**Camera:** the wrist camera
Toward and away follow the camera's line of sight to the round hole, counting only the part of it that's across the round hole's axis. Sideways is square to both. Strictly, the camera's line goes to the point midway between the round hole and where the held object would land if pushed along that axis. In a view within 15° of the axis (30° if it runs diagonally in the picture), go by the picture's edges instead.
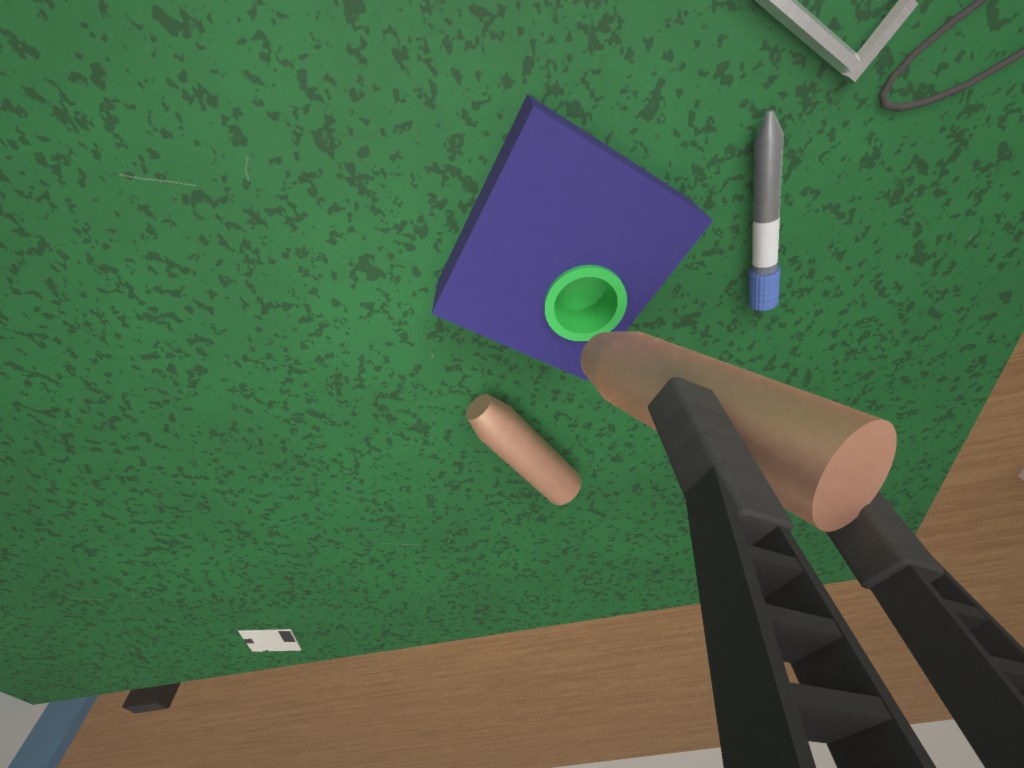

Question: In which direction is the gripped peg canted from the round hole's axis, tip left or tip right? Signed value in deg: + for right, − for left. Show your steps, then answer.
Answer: Tip at (601, 355)
50 mm back along its center line: (750, 427)
If it were straight, that would be at (648, 496)
The difference has a component of 119.8 px right
At about 5.25 px/mm, that's 119.8 / 5.25 = 22.8 mm
Its rear end leans asin(22.8 / 50) = 27° that way, so its tip points left
So: -27

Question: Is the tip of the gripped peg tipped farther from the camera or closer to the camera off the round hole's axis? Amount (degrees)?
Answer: farther, 6 degrees
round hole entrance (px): (585, 306)
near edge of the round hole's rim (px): (576, 279)
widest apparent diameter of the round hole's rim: 65 px
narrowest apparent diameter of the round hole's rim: 55 px
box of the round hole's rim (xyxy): [554, 276, 617, 333]
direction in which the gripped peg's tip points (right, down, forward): [-0.43, -0.33, 0.84]
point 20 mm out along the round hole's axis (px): (596, 338)
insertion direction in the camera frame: [-0.05, -0.62, 0.78]

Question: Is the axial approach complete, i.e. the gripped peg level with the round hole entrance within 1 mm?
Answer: no
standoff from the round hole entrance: 29.7 mm
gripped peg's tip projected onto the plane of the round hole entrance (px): (584, 305)
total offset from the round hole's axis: 0.6 mm
